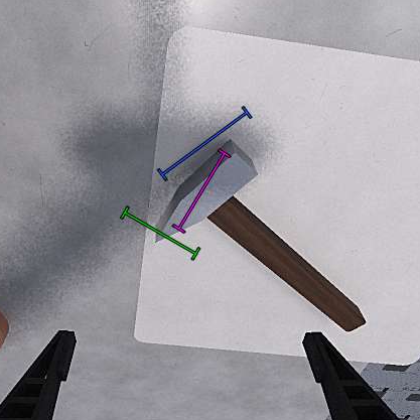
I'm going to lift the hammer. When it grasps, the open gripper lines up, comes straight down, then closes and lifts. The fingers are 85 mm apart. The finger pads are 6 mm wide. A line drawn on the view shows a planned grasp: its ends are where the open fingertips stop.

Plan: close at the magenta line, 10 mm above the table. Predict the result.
A finger hits the hammer on the way in.
